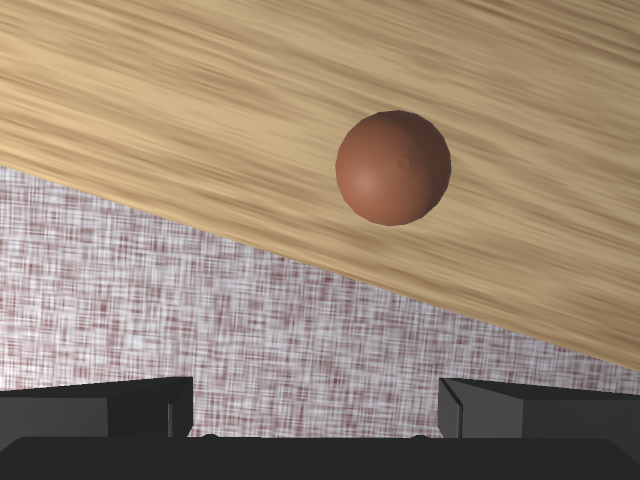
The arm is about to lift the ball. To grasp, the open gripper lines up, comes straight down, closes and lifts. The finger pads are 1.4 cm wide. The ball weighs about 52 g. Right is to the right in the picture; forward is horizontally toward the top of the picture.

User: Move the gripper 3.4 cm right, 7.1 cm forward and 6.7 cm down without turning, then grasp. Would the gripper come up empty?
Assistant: Yes.

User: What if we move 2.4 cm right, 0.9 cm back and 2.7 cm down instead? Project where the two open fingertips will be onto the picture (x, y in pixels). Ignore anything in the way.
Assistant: (287, 391) and (485, 392)

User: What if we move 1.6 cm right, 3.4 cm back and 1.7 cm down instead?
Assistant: (258, 477) and (468, 478)
